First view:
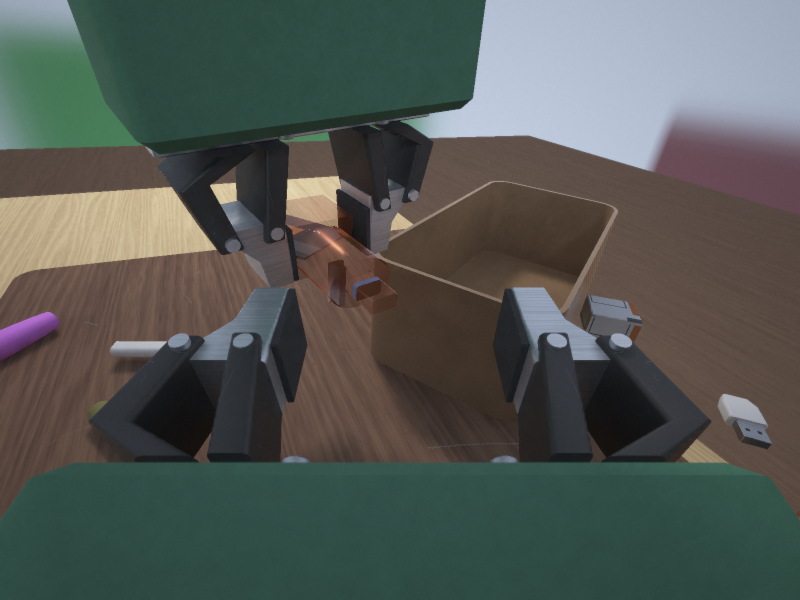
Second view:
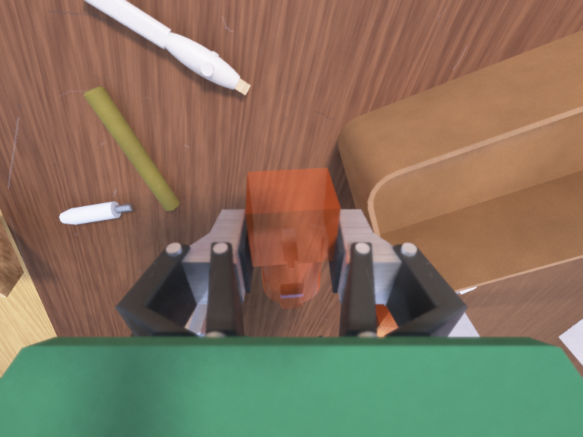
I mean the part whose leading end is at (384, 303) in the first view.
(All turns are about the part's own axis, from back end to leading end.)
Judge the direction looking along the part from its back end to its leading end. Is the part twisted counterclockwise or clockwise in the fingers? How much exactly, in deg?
Counterclockwise, 4.7 degrees

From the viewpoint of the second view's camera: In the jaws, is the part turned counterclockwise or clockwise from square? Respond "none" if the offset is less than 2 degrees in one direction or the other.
Counterclockwise
